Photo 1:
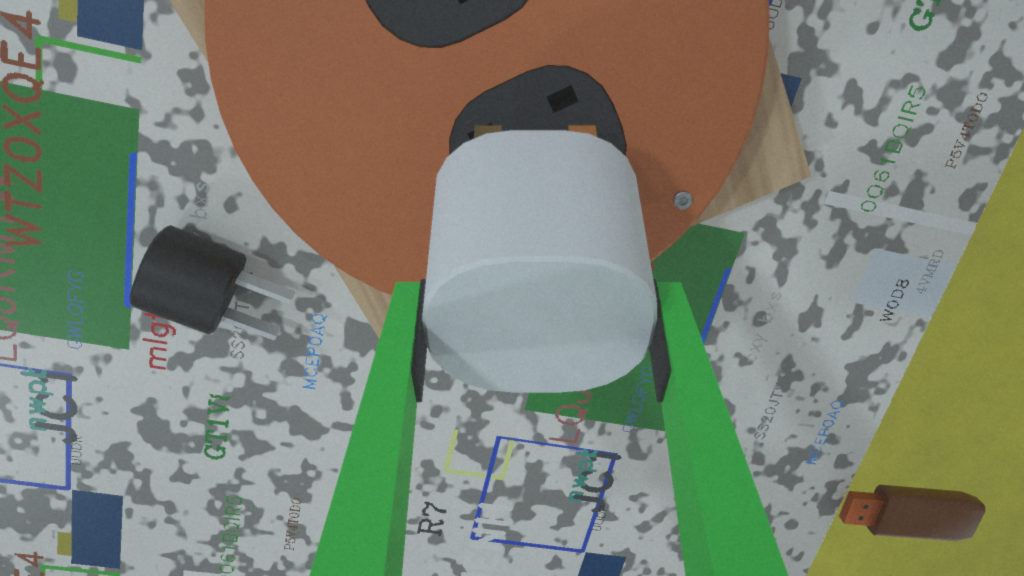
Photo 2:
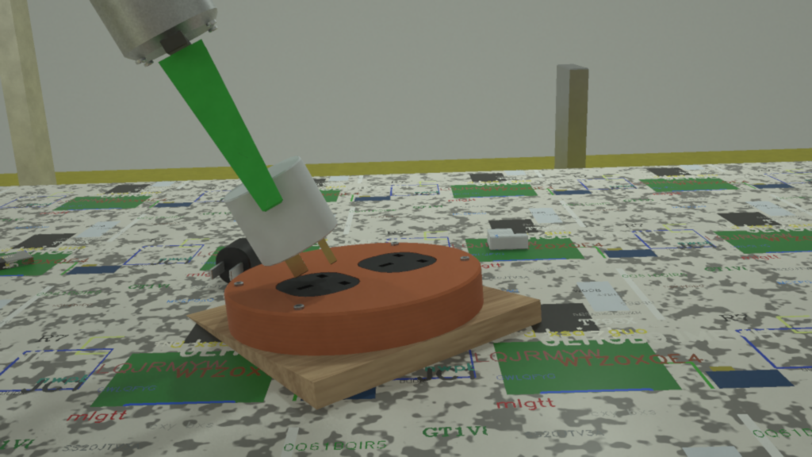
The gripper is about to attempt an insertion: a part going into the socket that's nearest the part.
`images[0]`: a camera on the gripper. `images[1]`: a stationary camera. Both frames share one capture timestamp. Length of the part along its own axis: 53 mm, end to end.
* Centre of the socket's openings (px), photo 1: [537, 151]
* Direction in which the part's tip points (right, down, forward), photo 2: [0.46, 0.85, 0.26]
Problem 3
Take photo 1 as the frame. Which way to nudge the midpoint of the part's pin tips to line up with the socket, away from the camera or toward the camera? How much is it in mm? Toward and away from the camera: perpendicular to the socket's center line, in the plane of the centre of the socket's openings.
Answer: 0 mm
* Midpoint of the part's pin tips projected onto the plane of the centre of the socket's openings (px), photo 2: [316, 283]
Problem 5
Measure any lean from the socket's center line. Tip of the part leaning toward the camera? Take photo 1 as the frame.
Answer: Yes
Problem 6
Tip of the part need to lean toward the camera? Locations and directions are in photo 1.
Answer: No
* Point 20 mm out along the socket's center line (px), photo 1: [541, 174]
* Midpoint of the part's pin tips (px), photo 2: [314, 266]
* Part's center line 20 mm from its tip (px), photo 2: [295, 233]
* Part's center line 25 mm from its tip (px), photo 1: [536, 234]
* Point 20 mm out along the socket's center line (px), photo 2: [313, 246]
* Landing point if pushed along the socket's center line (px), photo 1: [532, 153]
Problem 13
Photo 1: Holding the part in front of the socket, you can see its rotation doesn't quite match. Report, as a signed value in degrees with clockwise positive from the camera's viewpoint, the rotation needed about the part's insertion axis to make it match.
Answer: -24.8 degrees
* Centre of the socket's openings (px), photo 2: [317, 283]
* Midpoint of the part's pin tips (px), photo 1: [533, 162]
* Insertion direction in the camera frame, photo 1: [-0.01, -0.43, 0.90]
